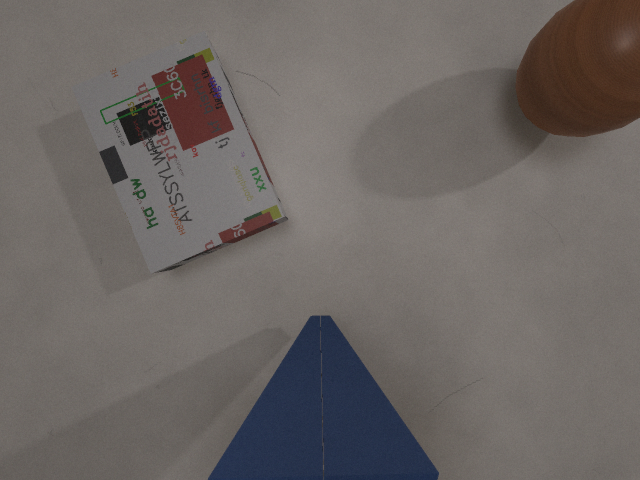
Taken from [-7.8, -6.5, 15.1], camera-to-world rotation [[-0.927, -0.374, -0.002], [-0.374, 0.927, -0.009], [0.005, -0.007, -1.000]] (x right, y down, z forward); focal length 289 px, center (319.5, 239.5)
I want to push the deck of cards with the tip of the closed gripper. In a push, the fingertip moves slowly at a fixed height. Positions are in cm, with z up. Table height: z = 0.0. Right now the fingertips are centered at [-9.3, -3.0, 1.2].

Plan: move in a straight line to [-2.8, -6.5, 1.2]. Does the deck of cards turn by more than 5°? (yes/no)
no

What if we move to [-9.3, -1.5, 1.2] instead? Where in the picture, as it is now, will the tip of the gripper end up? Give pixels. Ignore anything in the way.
[308, 349]

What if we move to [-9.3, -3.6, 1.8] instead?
[325, 311]
